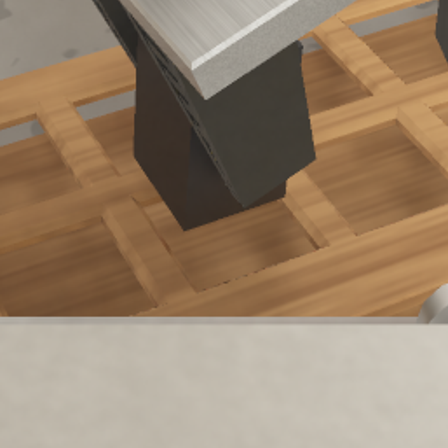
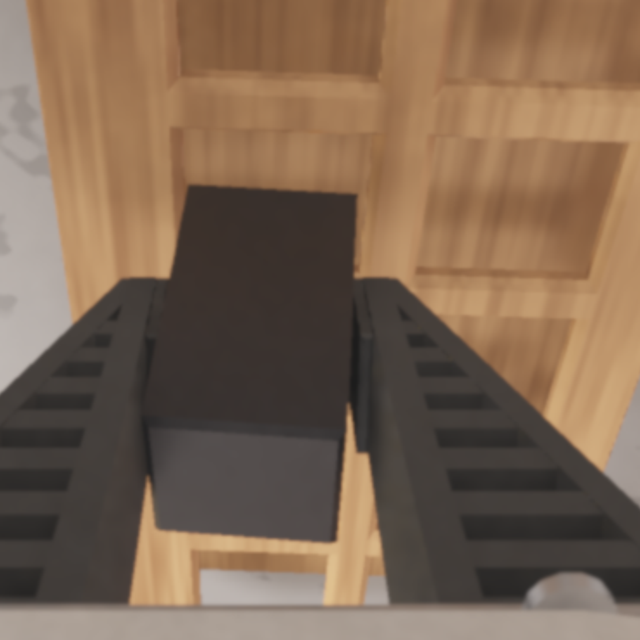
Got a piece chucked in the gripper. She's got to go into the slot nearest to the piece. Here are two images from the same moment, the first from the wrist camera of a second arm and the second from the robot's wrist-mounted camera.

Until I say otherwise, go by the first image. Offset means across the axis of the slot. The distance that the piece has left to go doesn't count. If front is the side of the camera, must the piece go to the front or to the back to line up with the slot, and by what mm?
To the back, 2 mm.
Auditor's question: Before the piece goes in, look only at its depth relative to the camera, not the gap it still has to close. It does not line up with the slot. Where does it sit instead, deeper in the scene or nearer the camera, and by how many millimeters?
Nearer the camera, 2 mm
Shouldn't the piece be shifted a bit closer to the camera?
No
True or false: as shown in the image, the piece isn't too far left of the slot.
False
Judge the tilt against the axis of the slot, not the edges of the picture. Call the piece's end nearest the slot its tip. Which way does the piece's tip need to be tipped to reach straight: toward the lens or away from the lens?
Toward the lens, by 2°.
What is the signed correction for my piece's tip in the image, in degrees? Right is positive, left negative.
2°
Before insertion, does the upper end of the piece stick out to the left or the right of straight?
right
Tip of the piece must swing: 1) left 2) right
2
